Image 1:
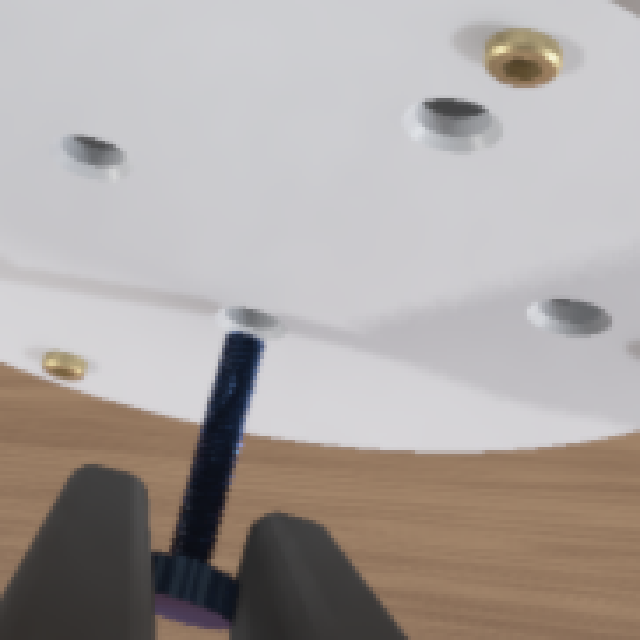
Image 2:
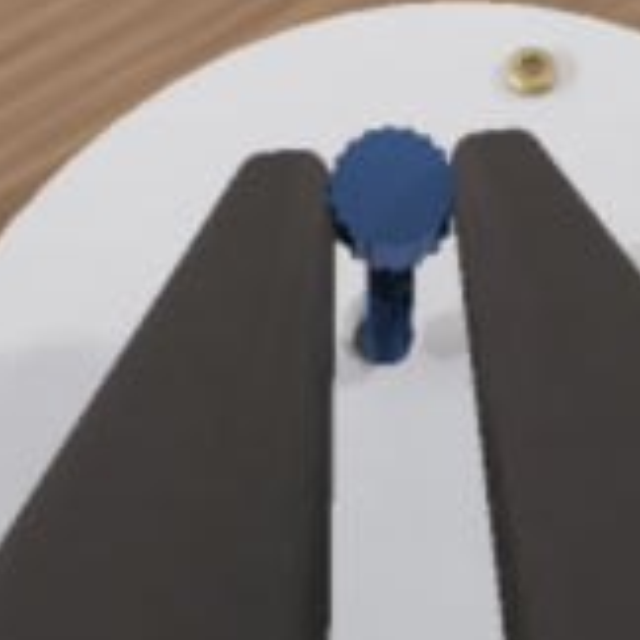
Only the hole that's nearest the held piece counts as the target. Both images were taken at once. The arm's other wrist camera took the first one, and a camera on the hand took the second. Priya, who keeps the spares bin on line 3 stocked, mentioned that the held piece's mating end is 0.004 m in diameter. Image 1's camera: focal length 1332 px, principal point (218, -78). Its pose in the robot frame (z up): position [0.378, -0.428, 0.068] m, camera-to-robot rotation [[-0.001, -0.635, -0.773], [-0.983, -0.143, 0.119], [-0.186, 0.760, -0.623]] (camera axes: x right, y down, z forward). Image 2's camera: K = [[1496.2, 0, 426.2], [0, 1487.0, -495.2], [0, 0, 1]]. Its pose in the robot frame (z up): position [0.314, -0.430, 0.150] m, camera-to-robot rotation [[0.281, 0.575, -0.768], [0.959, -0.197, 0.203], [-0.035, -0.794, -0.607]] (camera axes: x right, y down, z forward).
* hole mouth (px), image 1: (250, 324)
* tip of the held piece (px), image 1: (245, 339)
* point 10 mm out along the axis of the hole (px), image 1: (231, 428)
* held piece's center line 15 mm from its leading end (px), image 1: (203, 503)
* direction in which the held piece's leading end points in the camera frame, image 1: [0.25, -0.76, 0.60]
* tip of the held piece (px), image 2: (389, 341)
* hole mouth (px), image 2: (382, 327)
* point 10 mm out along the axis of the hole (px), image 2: (375, 271)
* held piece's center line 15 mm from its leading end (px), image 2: (391, 246)
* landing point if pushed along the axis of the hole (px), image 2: (390, 354)
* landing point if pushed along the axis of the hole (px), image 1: (250, 314)
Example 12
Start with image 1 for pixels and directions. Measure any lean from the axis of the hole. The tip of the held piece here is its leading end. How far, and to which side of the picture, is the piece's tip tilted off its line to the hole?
4° to the right
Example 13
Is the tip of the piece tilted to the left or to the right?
The tip is tilted to the right.
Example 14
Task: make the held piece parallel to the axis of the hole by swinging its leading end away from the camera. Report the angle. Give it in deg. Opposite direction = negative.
1
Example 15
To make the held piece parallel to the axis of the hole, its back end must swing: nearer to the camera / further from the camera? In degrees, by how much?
1 degree nearer
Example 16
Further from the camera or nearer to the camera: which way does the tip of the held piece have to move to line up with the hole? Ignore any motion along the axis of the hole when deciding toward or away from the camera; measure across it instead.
further
